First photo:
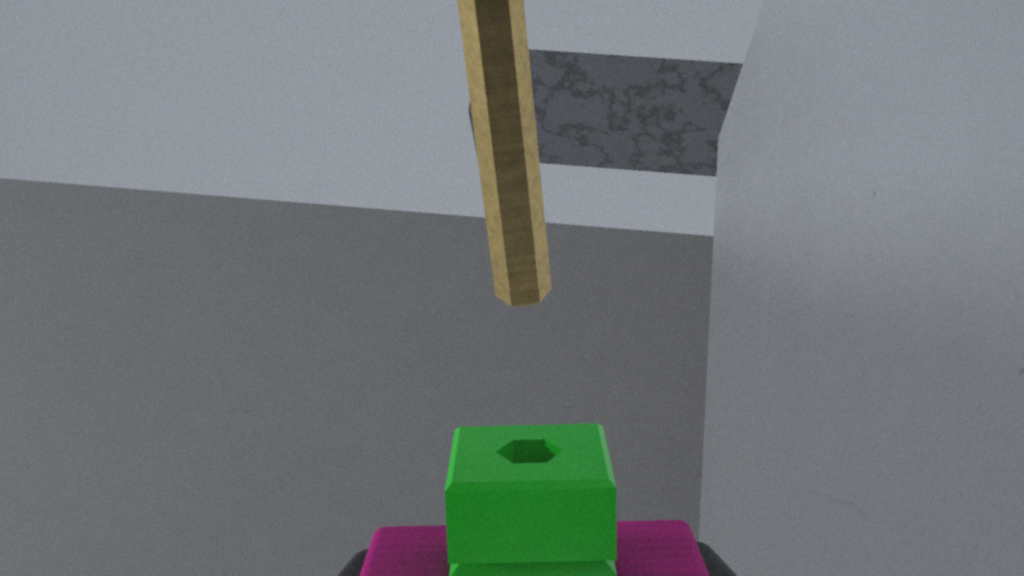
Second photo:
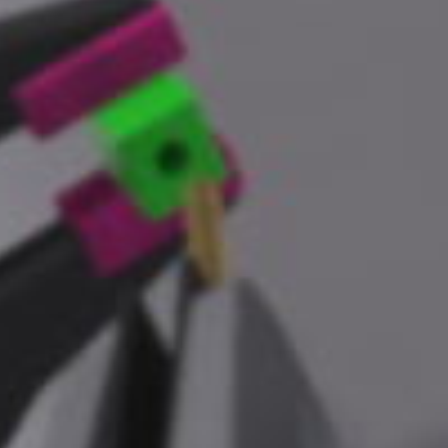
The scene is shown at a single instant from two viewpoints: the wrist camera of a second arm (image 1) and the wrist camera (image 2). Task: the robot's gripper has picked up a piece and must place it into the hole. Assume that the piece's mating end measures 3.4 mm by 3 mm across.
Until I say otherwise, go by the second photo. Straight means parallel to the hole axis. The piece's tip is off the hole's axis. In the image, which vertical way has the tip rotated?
Up
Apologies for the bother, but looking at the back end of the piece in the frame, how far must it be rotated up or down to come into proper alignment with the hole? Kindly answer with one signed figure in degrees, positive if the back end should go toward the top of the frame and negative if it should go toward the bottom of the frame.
+2°
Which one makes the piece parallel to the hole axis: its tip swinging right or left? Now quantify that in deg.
left, 16 degrees
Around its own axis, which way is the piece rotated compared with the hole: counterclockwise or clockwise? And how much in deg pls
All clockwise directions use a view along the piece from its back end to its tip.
counterclockwise, 4 degrees
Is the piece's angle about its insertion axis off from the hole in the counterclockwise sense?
Yes.
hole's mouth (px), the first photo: (529, 450)
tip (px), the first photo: (523, 295)
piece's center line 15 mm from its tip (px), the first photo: (496, 52)
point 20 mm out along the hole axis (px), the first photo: (520, 133)
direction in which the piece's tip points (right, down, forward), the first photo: [0.10, 0.87, 0.49]
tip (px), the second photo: (201, 190)
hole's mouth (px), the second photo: (172, 158)
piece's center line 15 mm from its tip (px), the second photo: (208, 255)
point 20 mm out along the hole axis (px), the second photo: (236, 223)
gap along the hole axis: 0.0103 m
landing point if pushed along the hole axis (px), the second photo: (170, 158)
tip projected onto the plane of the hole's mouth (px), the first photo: (528, 452)
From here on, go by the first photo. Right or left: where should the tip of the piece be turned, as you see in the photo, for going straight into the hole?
left
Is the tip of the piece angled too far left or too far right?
Too far right
